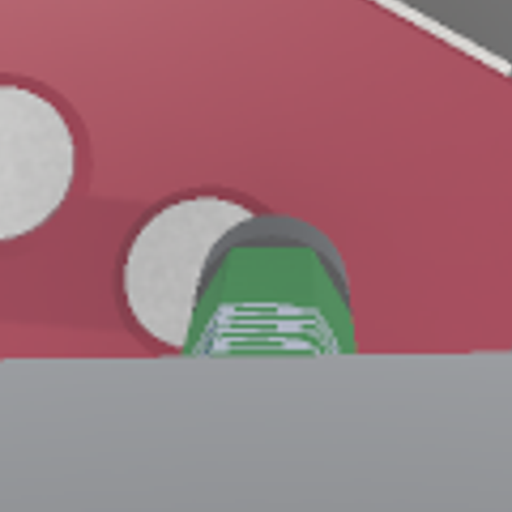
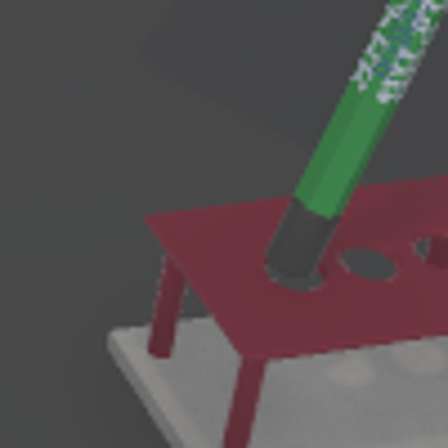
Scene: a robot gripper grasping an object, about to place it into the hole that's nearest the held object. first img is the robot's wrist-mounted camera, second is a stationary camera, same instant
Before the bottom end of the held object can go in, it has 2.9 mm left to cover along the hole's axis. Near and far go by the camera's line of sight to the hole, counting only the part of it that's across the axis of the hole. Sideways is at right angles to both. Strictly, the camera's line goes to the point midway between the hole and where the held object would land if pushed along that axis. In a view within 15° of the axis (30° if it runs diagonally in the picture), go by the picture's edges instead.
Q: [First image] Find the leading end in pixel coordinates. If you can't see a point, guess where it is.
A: (273,285)

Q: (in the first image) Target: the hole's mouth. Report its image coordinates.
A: (205,277)

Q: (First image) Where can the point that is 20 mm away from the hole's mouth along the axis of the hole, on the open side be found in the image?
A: (285,352)

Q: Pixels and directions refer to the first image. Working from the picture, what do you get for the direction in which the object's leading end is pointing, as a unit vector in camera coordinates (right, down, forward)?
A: [0.19, -0.10, 0.98]

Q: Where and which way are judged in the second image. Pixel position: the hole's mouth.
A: (295,269)

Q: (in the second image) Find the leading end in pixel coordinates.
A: (287,266)

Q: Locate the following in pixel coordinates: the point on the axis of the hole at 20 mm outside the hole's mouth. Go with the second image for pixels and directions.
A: (313,187)

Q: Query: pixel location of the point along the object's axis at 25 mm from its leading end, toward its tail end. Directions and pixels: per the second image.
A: (340,159)

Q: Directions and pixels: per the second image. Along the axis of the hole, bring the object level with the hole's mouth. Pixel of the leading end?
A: (284,278)

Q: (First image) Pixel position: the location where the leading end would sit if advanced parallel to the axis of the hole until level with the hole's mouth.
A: (262,275)

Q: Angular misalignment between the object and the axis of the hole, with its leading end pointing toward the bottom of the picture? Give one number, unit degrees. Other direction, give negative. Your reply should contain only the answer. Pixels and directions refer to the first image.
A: 6

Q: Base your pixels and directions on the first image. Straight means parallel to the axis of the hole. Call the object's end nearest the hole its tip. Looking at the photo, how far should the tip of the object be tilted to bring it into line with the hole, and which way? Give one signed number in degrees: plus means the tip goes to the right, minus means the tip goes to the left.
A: -15°

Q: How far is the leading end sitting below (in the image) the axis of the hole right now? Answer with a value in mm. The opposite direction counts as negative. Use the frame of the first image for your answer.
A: -0.1

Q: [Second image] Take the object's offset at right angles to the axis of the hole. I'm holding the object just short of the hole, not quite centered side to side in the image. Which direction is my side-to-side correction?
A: Rightward.

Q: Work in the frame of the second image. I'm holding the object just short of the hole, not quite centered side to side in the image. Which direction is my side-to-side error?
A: Leftward.

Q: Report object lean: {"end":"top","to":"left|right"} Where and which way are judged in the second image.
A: {"end":"top","to":"right"}

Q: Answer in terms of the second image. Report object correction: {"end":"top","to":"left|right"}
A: {"end":"top","to":"left"}
